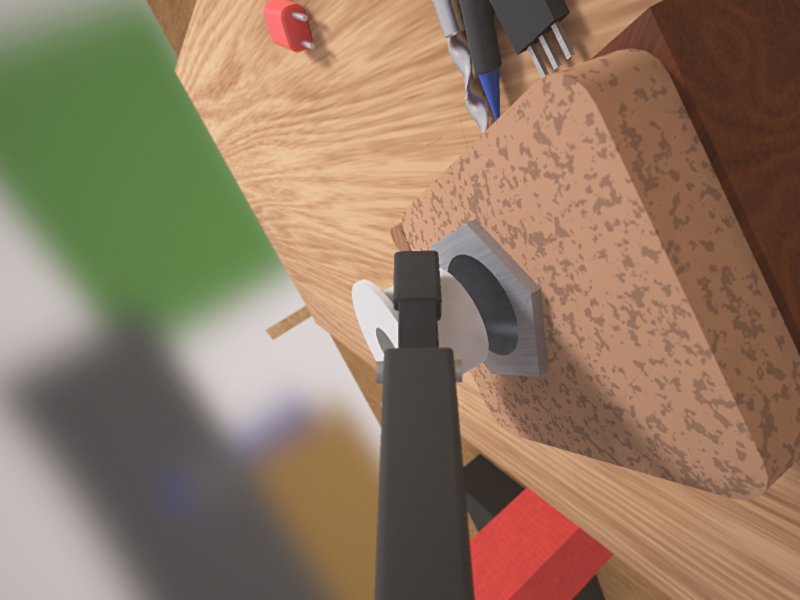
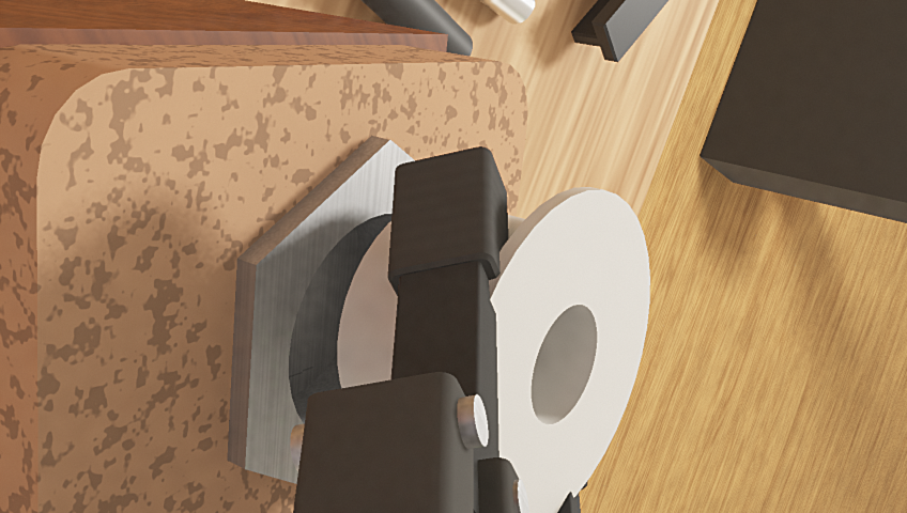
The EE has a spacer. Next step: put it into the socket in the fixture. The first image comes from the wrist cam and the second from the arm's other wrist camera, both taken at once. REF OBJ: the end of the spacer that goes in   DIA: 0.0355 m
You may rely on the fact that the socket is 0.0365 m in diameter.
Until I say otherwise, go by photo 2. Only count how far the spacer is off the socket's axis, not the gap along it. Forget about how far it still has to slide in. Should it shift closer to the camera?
No

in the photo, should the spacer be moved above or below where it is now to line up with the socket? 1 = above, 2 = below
2

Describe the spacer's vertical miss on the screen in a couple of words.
Too far up

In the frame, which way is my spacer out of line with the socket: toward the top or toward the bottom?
top
